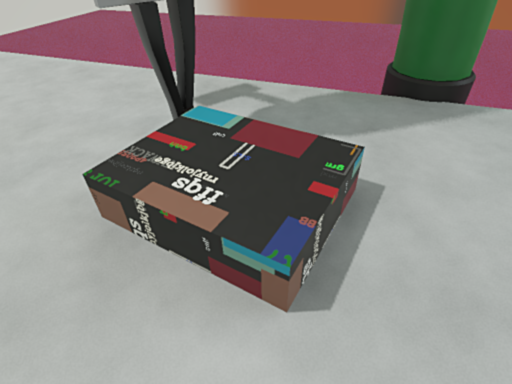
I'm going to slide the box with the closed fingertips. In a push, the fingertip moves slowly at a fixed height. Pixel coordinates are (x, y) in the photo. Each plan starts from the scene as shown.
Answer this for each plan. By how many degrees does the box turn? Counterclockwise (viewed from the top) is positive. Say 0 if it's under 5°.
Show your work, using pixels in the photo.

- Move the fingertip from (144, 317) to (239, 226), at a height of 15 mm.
Center of mass: (231, 182)
Looking along the push, its line passes 27 mm right of the center of mass.
Pushing on the right turns it counterclockwise.
Answer: 14

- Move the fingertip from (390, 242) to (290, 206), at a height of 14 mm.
Center of mass: (231, 182)
Looking along the push, its line passes 1 mm right of the center of mass.
That leaves almost no lever to turn it.
Answer: 0

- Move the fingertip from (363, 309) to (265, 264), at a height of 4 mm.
Center of mass: (231, 182)
Looking along the push, its line passes 37 mm left of the center of mass.
Pushing on the left turns it clockwise.
Answer: -12

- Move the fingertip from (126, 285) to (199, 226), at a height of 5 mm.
Center of mass: (231, 182)
Looking along the push, its line passes 2 mm right of the center of mass.
That leaves almost no lever to turn it.
Answer: 0

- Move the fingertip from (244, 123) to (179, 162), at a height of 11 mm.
Center of mass: (231, 182)
Looking along the push, its line passes 52 mm right of the center of mass.
Pushing on the right turns it counterclockwise.
Answer: 30

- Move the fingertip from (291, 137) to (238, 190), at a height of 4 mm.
Center of mass: (231, 182)
Looking along the push, its line passes 1 mm right of the center of mass.
That leaves almost no lever to turn it.
Answer: 0
